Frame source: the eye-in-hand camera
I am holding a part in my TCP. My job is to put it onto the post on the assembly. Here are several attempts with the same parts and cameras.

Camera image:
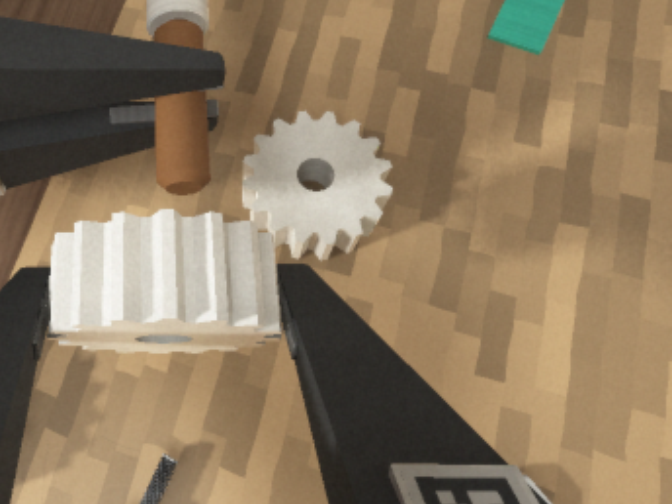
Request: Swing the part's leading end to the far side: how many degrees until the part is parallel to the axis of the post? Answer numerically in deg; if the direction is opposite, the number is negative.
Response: 0
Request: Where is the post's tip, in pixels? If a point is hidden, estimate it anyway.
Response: (183, 188)

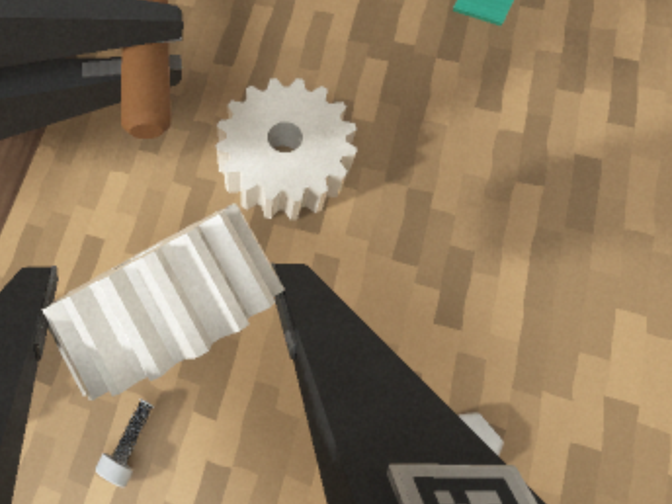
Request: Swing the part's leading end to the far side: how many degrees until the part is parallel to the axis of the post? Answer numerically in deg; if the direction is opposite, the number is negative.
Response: 17
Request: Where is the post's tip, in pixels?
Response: (146, 131)

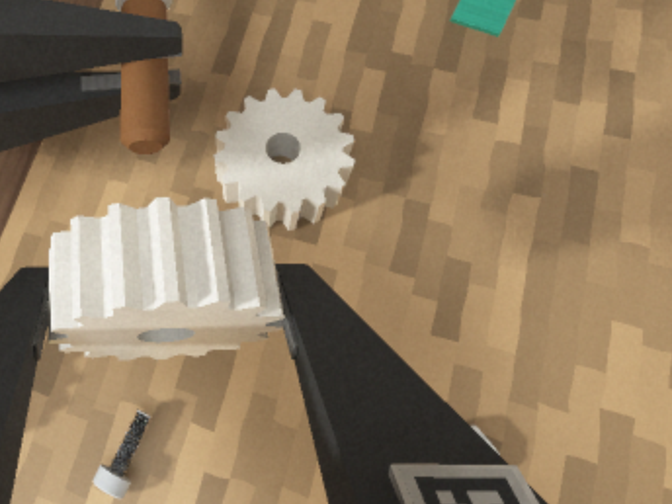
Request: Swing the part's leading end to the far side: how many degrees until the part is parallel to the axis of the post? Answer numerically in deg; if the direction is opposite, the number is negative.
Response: -5
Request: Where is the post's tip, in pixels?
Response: (145, 147)

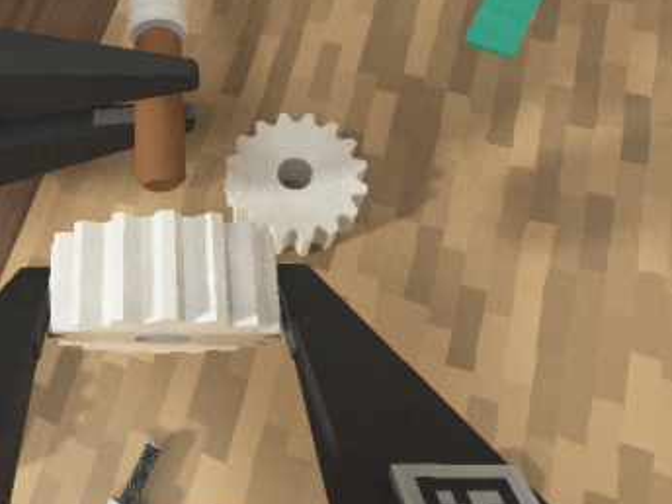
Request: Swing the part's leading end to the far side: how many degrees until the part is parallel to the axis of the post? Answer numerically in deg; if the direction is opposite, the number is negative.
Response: 0
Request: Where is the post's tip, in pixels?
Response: (160, 186)

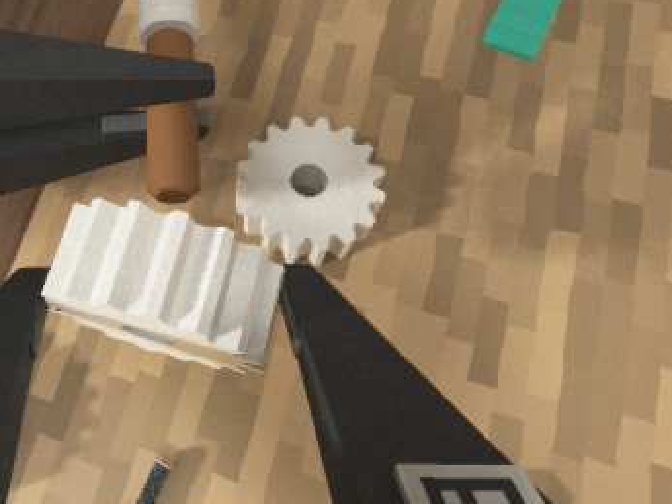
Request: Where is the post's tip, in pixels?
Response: (174, 198)

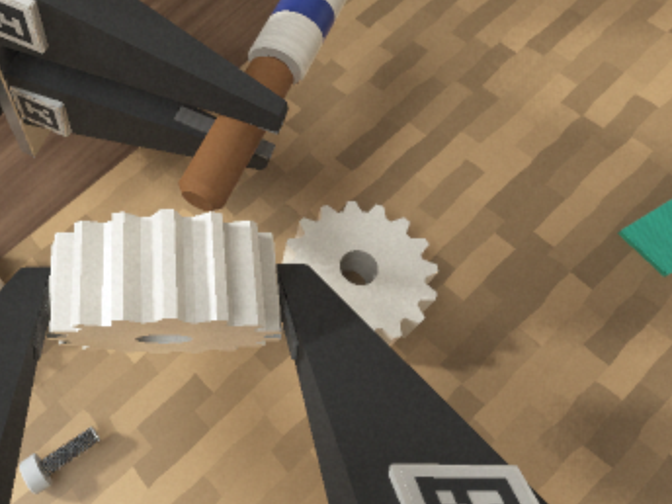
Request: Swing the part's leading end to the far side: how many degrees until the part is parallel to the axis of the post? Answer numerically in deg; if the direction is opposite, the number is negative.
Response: -3
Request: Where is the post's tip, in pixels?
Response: (197, 201)

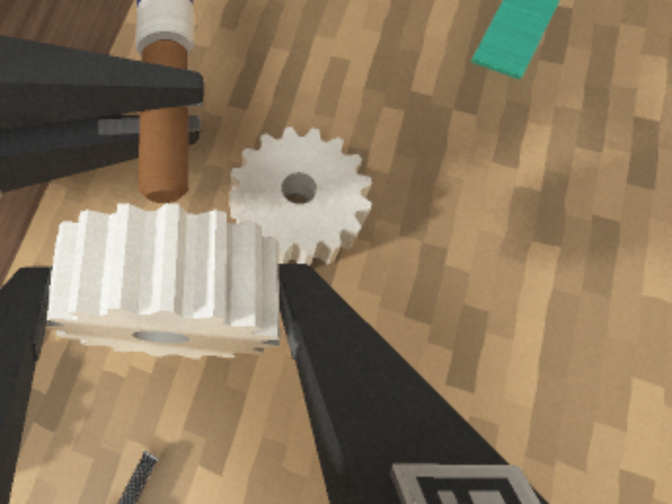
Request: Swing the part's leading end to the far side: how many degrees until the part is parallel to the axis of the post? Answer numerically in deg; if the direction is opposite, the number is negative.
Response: -1
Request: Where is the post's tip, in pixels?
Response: (163, 197)

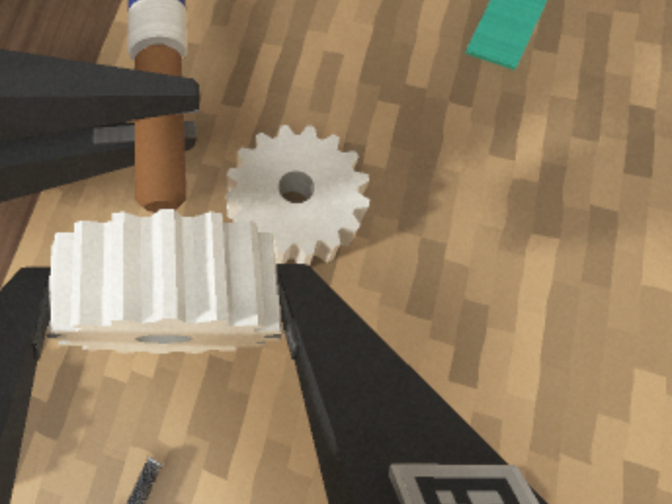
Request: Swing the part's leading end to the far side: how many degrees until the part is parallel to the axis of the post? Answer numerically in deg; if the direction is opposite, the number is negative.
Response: 0
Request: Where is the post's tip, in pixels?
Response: (161, 207)
